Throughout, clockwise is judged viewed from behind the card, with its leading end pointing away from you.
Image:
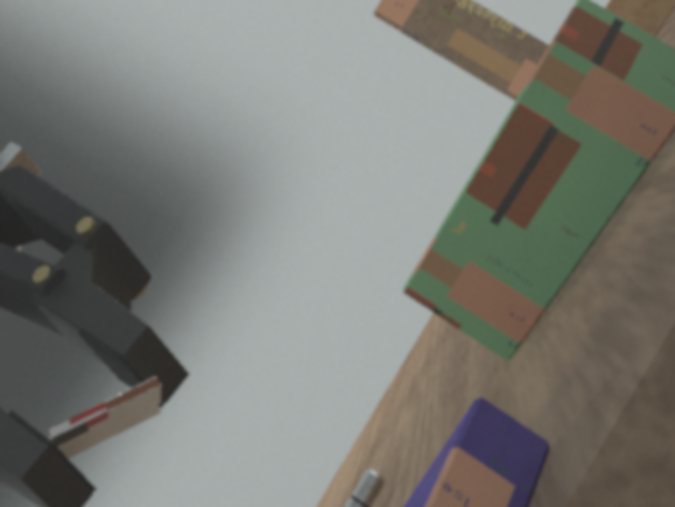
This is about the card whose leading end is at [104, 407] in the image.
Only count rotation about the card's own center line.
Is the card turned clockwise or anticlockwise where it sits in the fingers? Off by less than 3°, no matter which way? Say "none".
Anticlockwise
